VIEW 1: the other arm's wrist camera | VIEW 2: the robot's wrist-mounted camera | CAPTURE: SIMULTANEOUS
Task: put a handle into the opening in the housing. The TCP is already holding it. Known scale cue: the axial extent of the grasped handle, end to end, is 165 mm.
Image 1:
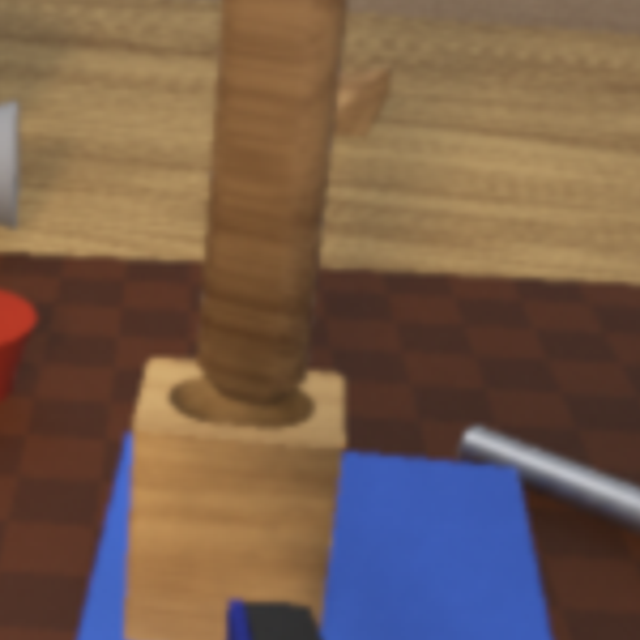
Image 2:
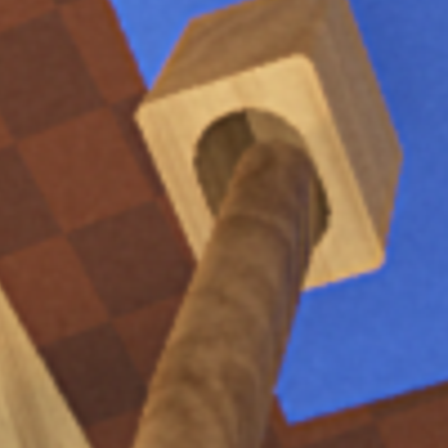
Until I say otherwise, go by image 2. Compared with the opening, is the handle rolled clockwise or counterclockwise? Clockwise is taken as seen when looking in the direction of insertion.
Clockwise
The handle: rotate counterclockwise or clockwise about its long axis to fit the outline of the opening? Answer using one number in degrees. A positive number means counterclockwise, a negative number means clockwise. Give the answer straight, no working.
+19
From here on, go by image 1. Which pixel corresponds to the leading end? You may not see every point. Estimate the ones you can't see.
(249,393)
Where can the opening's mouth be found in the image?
(241,401)
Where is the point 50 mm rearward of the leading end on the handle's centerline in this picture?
(279,57)
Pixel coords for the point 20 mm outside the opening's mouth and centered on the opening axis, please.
(252,275)
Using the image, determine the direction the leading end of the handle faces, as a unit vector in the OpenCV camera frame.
[-0.01, 0.87, 0.49]
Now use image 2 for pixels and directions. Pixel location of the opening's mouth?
(262,188)
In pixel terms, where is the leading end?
(281,190)
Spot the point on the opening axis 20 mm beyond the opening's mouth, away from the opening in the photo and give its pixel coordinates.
(239,251)
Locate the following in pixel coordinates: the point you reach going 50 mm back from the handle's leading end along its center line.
(222,369)
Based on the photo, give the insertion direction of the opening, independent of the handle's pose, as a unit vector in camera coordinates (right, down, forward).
[0.07, -0.49, 0.87]
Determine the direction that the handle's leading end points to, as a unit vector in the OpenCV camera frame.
[0.07, -0.49, 0.87]
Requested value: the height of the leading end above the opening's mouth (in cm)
0.02 cm
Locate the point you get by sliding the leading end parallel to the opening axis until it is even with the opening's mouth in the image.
(281,189)
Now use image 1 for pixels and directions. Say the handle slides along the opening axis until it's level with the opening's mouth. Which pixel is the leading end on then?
(248,394)
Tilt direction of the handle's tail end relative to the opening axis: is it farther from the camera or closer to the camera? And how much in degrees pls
0 degrees
